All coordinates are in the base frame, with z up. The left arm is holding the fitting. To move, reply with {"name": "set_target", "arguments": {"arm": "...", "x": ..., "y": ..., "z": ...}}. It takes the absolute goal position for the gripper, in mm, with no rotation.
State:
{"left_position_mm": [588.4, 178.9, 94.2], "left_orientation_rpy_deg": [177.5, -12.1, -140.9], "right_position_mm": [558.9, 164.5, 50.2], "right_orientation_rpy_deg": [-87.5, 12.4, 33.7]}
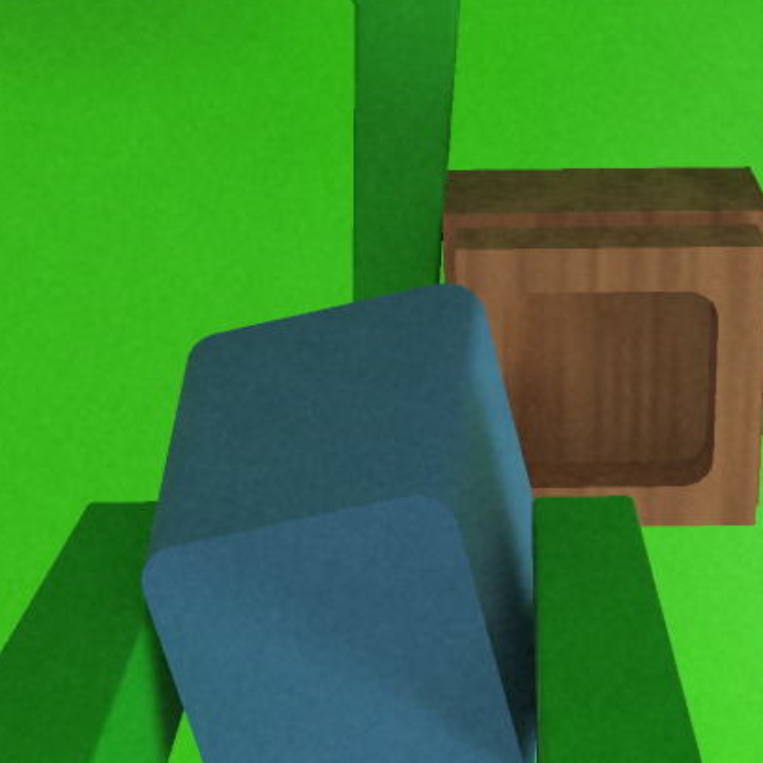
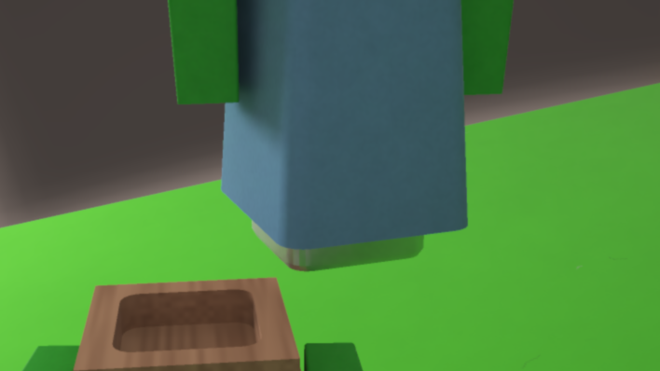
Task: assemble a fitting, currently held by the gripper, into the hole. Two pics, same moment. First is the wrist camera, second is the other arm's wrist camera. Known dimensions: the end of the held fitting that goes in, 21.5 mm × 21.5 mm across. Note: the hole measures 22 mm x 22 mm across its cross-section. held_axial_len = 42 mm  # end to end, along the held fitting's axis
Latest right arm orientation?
[-87.5, 12.4, 33.7]
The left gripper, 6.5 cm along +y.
{"name": "set_target", "arguments": {"arm": "left", "x": 588.4, "y": 243.9, "z": 94.2}}
